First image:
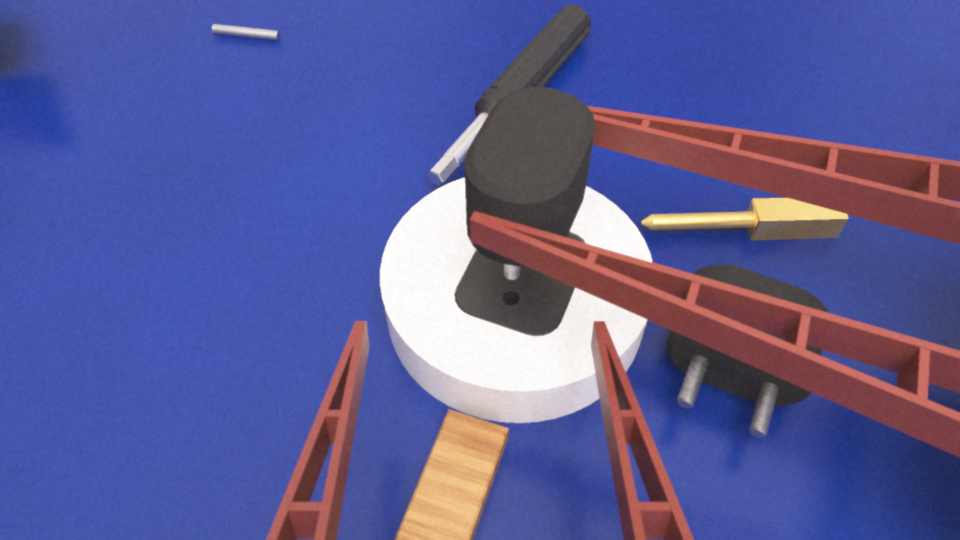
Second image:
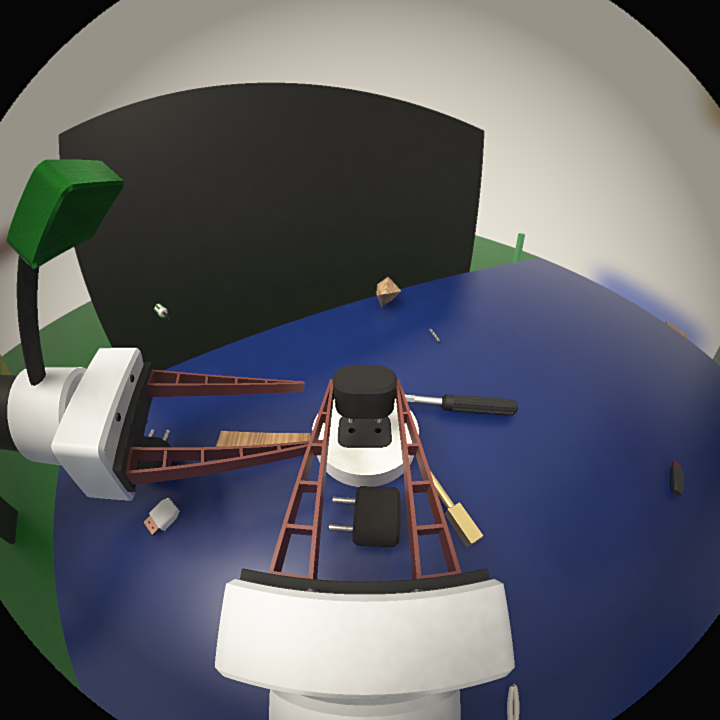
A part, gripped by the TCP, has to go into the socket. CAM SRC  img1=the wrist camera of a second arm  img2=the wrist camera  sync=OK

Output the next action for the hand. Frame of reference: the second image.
It's lined up and straight, so push it straight in.
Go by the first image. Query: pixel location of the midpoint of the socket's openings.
[522, 271]
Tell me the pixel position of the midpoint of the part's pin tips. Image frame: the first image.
[524, 248]
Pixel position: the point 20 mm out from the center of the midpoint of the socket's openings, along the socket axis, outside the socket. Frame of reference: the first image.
[525, 226]
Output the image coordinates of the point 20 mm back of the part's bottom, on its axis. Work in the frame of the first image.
[527, 199]
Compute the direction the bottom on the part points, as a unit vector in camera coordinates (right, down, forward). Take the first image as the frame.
[0.01, 0.60, 0.80]
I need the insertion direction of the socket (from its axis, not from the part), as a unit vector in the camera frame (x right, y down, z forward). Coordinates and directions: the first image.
[0.01, 0.60, 0.80]
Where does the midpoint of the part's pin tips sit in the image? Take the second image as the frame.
[364, 421]
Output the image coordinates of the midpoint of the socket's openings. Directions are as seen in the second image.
[364, 430]
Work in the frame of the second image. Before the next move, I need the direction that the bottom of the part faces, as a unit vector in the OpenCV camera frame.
[0.00, 0.79, 0.61]
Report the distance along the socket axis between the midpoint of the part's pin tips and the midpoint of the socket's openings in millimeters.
11 mm
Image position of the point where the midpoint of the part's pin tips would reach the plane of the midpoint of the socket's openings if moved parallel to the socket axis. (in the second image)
[364, 430]
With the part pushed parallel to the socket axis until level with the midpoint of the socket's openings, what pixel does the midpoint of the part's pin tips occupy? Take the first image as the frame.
[522, 271]
